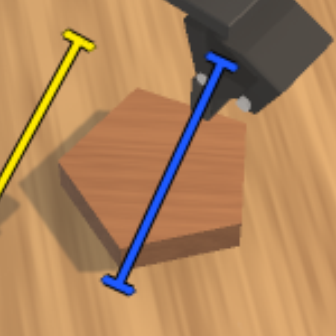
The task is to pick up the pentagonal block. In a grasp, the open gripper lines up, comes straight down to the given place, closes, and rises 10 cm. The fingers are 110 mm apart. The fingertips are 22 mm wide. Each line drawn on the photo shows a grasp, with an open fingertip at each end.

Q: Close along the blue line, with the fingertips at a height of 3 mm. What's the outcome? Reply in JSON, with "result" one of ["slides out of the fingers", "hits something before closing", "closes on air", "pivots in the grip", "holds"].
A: {"result": "holds"}
